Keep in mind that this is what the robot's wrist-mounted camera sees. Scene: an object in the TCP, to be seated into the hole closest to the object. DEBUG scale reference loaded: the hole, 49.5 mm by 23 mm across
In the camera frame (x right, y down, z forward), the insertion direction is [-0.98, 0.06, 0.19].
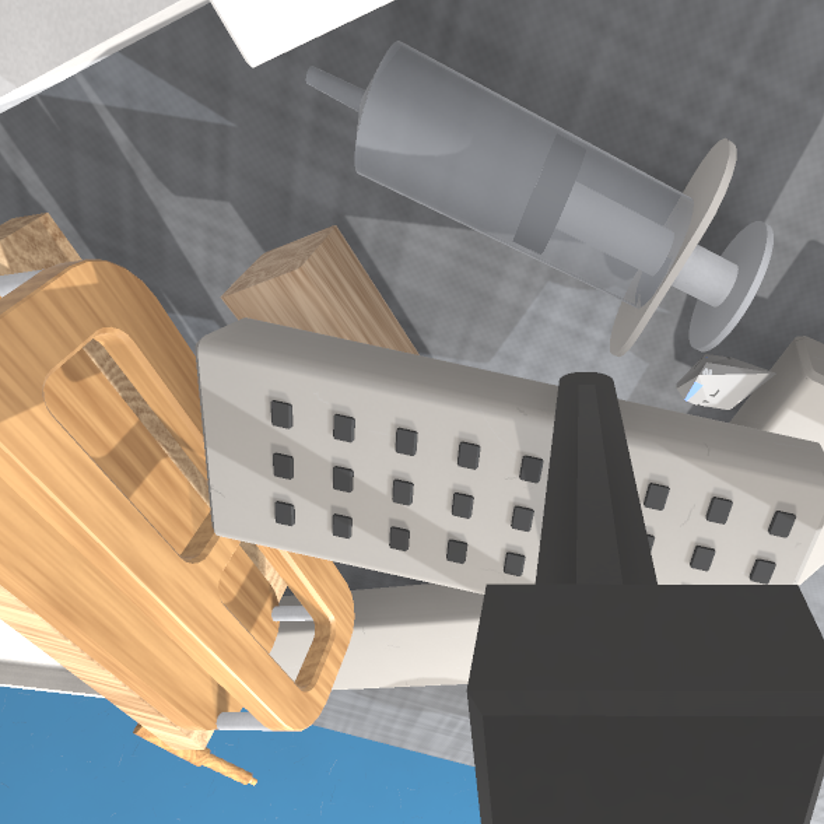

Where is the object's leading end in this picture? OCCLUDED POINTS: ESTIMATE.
(226, 428)

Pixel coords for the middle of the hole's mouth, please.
(157, 452)

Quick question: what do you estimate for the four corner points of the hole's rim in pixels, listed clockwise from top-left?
(36, 390), (115, 322), (242, 495), (195, 568)

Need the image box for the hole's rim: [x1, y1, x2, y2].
[36, 322, 242, 568]

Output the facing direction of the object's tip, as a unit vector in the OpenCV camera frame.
[-0.98, -0.21, 0.01]

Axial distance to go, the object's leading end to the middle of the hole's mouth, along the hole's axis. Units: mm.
17.0 mm

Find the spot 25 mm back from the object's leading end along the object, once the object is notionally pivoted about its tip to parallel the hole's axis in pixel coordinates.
(335, 418)

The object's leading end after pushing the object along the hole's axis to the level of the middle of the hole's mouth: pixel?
(156, 434)

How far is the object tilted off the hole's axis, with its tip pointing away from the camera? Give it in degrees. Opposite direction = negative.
-8.7

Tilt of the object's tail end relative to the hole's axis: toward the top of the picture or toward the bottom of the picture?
down

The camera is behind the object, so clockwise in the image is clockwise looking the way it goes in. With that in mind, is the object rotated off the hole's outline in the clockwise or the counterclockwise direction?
It's rotated off in the clockwise direction.

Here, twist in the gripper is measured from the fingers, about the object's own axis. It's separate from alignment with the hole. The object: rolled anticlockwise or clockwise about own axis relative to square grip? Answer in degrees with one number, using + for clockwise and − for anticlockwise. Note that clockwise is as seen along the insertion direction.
1.3
